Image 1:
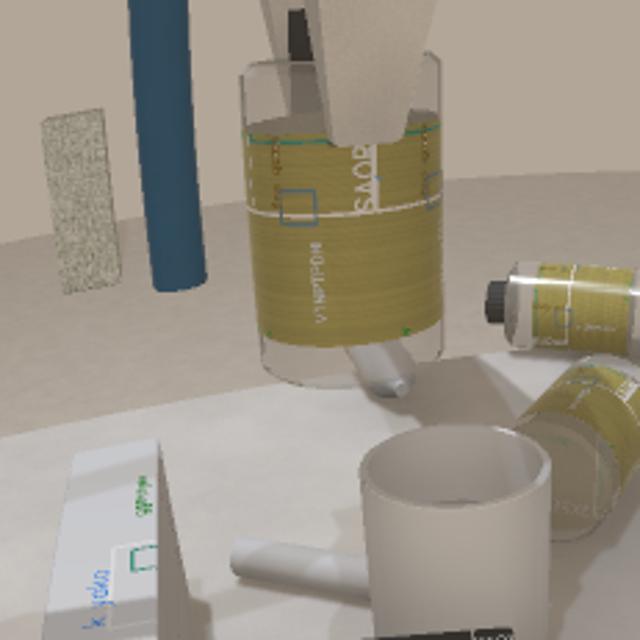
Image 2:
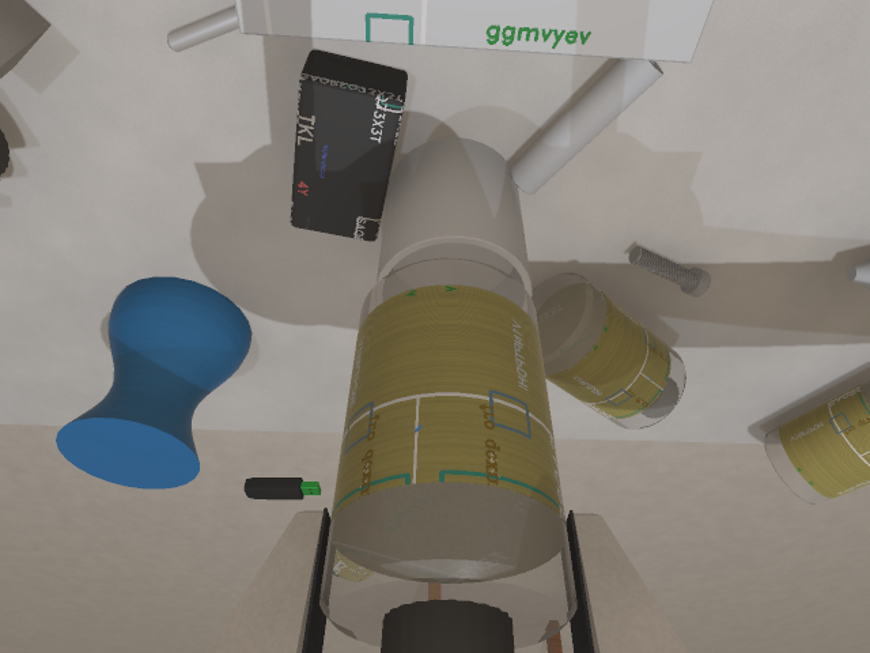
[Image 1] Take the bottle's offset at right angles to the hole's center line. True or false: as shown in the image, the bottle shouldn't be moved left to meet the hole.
True

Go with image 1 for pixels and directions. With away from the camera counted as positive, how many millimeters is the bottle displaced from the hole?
-8.7 mm

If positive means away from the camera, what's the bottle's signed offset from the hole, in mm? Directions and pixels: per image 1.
-8.7 mm

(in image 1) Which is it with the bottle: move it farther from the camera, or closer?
Move it farther from the camera, 8.7 mm.
